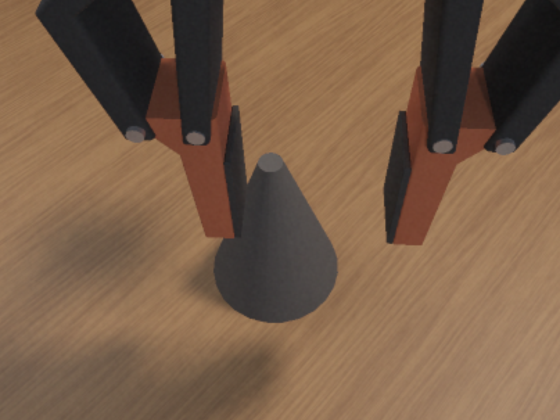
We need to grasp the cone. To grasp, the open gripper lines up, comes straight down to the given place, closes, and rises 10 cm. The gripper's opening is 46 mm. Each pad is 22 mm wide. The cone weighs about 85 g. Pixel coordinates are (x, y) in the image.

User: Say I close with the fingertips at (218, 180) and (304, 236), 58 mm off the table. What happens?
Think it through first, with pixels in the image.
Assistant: Way in: clear.
The fingers overlap it by 22 mm from their tips.
Width at the pads: 23 mm
Once gripped, the pads press on it about 20° from head-on.
Weight: about 85 g
Center of mass: (274, 239), 4 mm horizontally from the middle of where it's gripped
The pads can hold that.
Answer: It's held firmly, and lifts cleanly.
